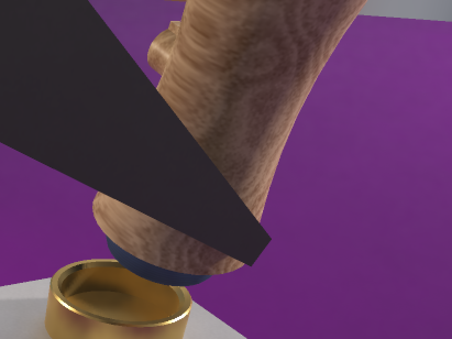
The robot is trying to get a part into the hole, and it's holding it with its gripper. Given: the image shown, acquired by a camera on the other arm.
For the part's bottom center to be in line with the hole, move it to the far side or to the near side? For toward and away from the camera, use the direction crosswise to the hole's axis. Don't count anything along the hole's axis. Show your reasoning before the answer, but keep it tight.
Bottom at (160, 251), hole at (120, 289)
Gap along the axis ≈ 7.5 mm
Pushed straight in, it lands at (153, 279)
Its miss has a component of 14.9 px to the far side
Scale that way ≈ 1.85 px/mm
Offset = 14.9 / 1.85 = 8.1 mm
Answer: near side
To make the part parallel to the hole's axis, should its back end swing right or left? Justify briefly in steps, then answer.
Bottom at (160, 251)
50 mm back along its center line: (256, 31)
If it were straight, that would be at (215, 14)
The difference has a component of 42.0 px right
At about 5.46 px/mm, that's 42.0 / 5.46 = 7.7 mm
Its back end leans asin(7.7 / 50) = 9° that way, so its bottom points left
Answer: left
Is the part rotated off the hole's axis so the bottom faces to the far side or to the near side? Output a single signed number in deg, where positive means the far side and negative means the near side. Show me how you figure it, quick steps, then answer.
If it were straight, the part would be seen about 67° from end-on
It's seen about 59° from end-on
Its back end leans 67 - 59 = 8° to the near side, so its bottom points to the far side
Answer: 8
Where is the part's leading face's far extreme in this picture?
(166, 224)
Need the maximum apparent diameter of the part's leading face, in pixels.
110
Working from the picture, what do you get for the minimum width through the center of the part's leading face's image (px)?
59
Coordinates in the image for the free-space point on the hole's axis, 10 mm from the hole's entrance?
(128, 250)
